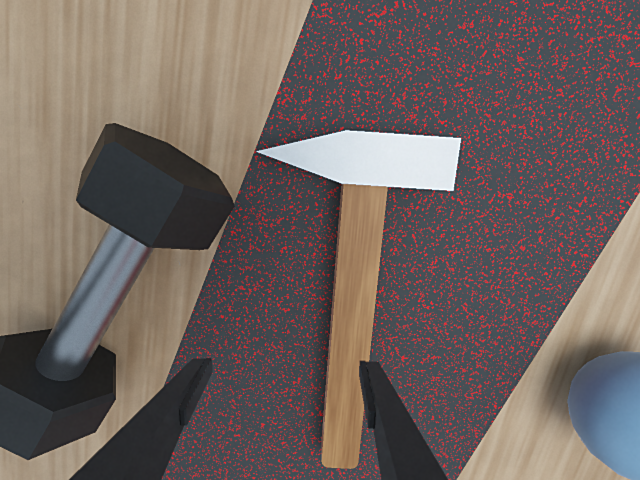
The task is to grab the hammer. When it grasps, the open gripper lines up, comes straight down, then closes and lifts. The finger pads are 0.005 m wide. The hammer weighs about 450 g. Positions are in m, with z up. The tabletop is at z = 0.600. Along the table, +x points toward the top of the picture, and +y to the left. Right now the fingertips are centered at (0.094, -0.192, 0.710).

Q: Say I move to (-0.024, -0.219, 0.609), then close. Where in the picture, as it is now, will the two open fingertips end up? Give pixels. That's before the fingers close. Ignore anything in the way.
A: (308, 440) and (380, 441)

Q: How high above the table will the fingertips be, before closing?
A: 0.009 m

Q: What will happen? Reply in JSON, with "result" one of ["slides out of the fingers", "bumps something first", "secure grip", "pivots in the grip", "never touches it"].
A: {"result": "pivots in the grip"}

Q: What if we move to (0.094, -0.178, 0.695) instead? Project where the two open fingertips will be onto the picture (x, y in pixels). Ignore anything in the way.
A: (184, 341) and (315, 344)

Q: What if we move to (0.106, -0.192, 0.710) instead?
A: (210, 331) and (359, 334)
